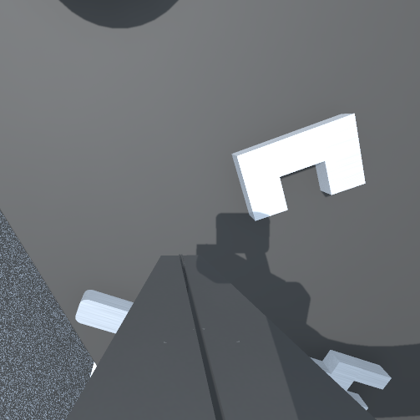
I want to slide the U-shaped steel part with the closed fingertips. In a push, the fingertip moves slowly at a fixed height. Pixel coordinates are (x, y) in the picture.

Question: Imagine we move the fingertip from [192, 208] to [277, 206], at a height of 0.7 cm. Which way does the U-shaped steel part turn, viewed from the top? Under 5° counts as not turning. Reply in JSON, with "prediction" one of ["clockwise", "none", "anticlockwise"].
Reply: {"prediction": "anticlockwise"}
